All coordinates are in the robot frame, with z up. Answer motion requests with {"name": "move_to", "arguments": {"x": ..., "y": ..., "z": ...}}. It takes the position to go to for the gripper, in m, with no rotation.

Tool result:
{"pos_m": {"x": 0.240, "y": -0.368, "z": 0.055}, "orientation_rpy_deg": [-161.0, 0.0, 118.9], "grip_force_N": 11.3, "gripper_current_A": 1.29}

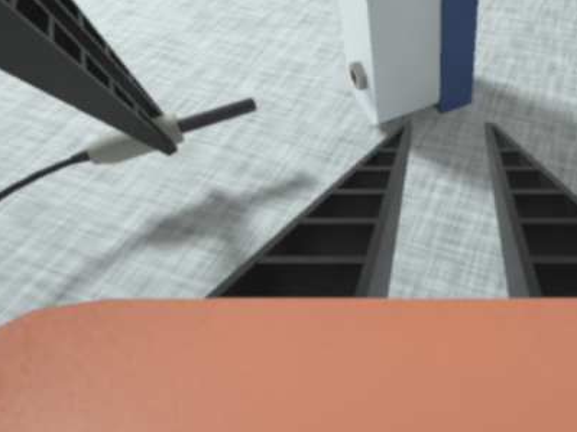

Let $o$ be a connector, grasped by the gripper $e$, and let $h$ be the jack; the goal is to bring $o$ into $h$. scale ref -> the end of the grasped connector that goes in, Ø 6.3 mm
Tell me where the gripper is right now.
{"x": 0.240, "y": -0.368, "z": 0.055}

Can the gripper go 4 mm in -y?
{"name": "move_to", "arguments": {"x": 0.240, "y": -0.372, "z": 0.055}}
